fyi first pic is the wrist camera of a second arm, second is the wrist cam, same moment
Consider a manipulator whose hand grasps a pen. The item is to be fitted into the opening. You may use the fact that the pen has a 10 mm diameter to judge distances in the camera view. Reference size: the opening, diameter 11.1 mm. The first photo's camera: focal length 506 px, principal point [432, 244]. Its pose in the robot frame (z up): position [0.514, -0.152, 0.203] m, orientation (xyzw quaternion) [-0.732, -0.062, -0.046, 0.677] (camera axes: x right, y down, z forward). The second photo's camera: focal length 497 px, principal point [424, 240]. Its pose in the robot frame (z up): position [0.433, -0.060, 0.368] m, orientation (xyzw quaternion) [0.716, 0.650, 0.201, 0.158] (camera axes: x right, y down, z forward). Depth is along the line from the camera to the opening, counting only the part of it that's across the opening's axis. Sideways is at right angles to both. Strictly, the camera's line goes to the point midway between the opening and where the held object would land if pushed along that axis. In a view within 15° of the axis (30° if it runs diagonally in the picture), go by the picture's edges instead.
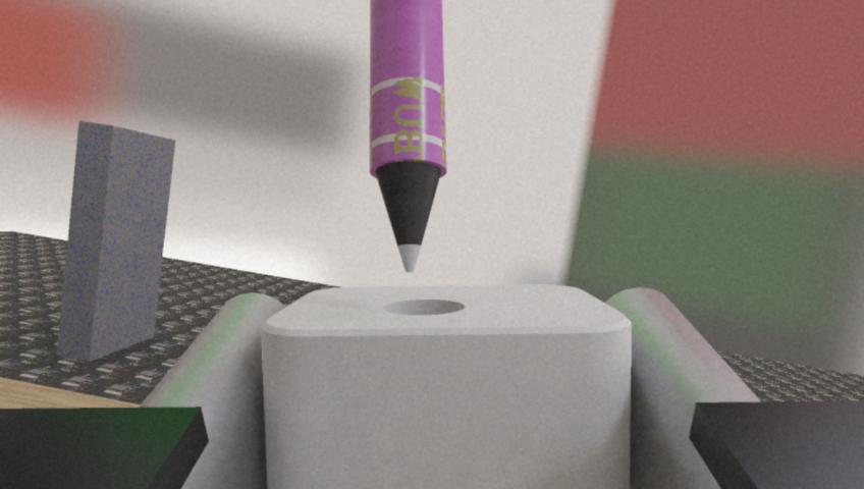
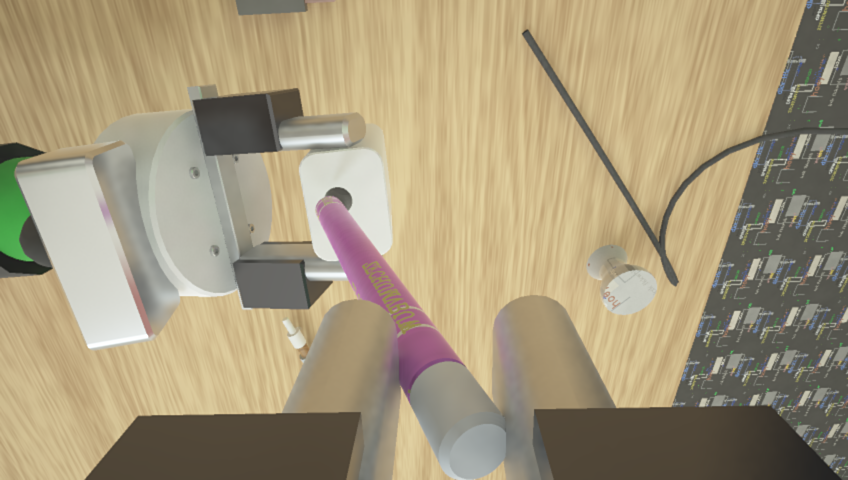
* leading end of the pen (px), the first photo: [409, 272]
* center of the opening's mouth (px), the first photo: [423, 306]
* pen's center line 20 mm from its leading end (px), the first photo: [407, 121]
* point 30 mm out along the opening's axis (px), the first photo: [419, 79]
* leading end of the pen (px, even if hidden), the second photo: [324, 201]
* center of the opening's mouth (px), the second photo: [338, 200]
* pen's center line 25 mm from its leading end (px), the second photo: [334, 218]
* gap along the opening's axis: 5.3 mm
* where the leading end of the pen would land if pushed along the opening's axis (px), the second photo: [326, 198]
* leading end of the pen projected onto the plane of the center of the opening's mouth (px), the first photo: [410, 313]
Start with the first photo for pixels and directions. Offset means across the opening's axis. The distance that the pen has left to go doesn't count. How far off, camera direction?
4.4 mm too close to the camera.
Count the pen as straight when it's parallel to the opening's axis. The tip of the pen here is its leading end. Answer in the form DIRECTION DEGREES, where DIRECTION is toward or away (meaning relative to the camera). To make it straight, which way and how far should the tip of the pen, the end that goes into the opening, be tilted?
away 14
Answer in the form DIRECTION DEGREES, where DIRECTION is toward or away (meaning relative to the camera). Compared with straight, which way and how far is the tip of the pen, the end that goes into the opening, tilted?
toward 14
